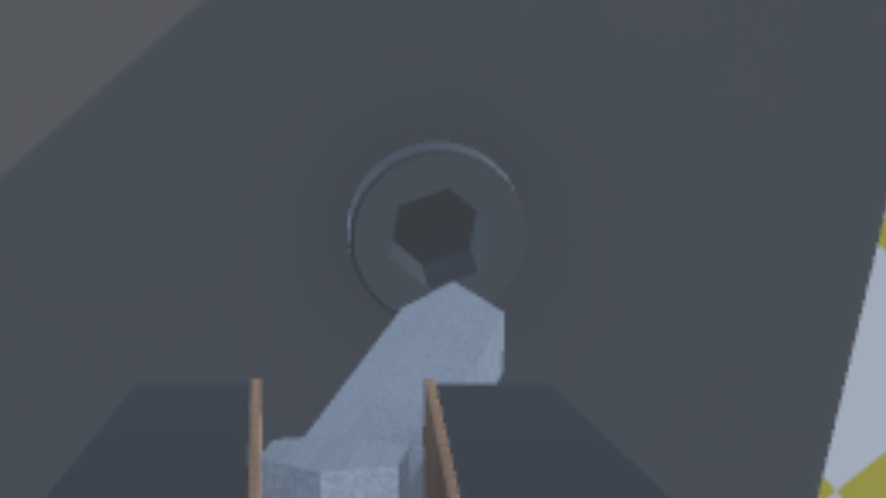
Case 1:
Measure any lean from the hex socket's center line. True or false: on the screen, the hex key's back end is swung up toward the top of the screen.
True
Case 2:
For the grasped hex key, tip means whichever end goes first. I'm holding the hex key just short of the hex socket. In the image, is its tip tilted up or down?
Down
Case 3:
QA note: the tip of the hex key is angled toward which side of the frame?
Right
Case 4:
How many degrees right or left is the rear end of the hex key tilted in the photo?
11° left.
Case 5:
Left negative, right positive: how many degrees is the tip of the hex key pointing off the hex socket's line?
11°
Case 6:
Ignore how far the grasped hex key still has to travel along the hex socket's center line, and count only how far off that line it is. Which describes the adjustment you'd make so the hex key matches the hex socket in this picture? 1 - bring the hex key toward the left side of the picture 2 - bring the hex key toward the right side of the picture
2
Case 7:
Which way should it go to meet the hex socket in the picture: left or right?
Right
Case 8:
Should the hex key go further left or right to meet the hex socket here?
right
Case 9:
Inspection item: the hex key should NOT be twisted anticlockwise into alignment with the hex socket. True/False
True
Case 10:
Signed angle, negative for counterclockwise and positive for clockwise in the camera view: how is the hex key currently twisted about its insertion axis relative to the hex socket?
-10°
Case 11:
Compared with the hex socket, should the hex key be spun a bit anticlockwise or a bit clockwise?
clockwise
